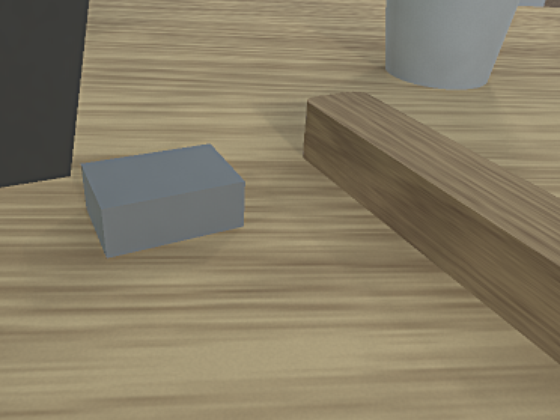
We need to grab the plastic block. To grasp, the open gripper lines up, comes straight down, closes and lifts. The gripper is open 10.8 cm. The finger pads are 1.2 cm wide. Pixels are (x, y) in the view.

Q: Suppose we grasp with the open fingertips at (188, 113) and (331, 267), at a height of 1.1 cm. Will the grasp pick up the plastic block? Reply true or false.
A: false
